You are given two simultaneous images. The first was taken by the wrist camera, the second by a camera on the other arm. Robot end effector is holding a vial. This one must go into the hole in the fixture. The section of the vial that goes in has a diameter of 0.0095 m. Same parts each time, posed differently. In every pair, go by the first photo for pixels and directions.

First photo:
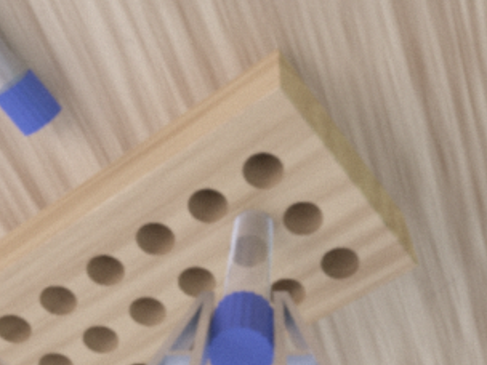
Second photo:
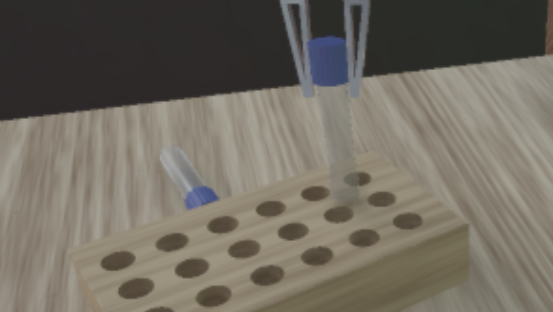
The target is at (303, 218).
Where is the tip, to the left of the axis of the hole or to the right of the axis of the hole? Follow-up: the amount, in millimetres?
left, 12 mm
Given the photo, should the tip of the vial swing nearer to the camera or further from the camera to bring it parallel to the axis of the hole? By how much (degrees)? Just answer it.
nearer, 7°
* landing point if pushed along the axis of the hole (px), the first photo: (253, 221)

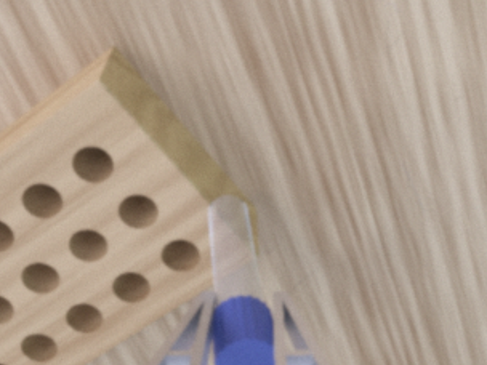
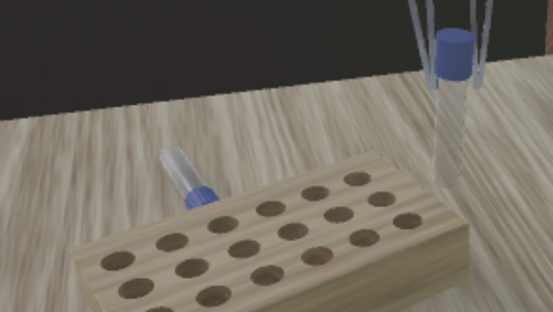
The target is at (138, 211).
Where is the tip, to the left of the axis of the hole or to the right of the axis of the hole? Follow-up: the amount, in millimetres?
right, 22 mm
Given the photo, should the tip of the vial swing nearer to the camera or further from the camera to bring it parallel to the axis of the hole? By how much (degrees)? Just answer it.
0°
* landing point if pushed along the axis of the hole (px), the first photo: (227, 199)

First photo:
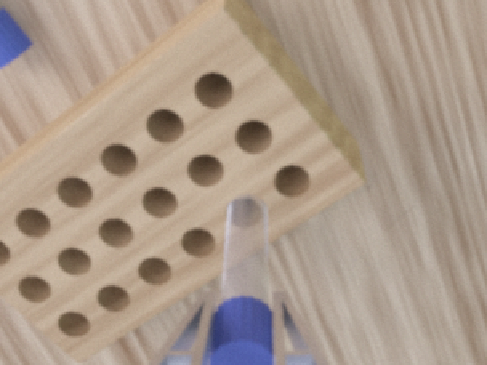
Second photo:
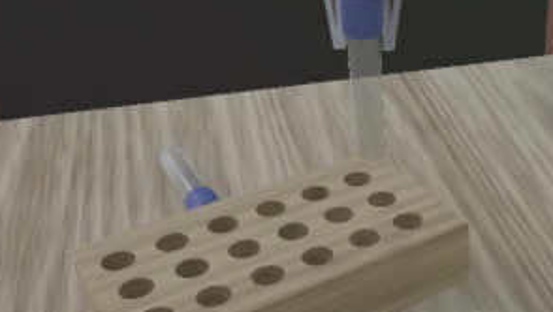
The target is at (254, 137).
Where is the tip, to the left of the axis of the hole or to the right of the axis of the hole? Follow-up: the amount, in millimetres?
0 mm
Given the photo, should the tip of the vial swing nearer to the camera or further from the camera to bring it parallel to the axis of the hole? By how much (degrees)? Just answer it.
further, 1°
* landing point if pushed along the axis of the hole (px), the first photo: (251, 165)
